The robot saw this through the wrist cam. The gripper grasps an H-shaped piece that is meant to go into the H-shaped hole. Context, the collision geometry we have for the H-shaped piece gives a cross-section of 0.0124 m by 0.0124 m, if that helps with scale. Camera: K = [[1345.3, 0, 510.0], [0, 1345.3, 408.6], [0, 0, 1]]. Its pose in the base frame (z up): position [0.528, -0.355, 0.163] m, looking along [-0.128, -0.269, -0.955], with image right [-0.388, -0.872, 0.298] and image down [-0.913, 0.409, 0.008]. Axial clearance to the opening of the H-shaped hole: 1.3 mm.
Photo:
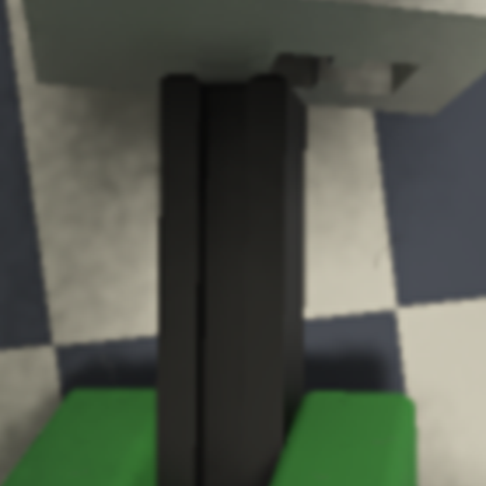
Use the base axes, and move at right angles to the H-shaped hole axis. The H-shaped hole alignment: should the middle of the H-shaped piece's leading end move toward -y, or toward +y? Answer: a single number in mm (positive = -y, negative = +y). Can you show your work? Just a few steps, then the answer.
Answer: Move to the right ≈ 10.3 mm, along [-0.41, -0.90, 0.14]
Move further from the camera ≈ -1.4 mm, along [-0.06, -0.12, -0.99]
y: 10.3 × -0.9 + -1.4 × -0.12 = -9.1 mm
Answer: 9.1
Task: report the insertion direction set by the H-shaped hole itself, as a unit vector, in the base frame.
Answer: [0.91, -0.42, 0.00]
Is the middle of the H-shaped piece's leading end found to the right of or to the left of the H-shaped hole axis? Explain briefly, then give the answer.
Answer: Tip at [236, 86], H-shaped hole at [338, 75]
Gap along the axis ≈ 1.3 mm
Pushed straight in, it lands at [237, 73]
Its miss has a component of 102.0 px to the left
Scale that way ≈ 9.95 px/mm
Offset = 102.0 / 9.95 = 10.3 mm
Answer: Left
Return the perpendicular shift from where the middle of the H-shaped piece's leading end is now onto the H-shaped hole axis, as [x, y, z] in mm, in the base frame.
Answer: [-4.2, -9.0, 2.8]
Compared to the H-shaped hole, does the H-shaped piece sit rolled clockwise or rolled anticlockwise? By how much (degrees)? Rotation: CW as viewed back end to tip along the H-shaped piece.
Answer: Anticlockwise, 18 deg
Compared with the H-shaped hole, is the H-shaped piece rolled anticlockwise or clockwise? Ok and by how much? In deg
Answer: Anticlockwise, 18 deg
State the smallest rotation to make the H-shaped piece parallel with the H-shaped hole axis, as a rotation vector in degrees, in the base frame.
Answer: [0, 0, 0]
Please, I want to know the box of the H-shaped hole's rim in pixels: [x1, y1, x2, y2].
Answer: [261, 53, 420, 94]
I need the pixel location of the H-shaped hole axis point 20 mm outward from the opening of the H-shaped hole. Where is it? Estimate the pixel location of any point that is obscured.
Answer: [336, 271]
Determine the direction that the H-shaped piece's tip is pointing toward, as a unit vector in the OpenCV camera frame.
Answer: [0.01, -1.00, 0.00]
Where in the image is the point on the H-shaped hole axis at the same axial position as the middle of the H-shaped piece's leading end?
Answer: [338, 87]
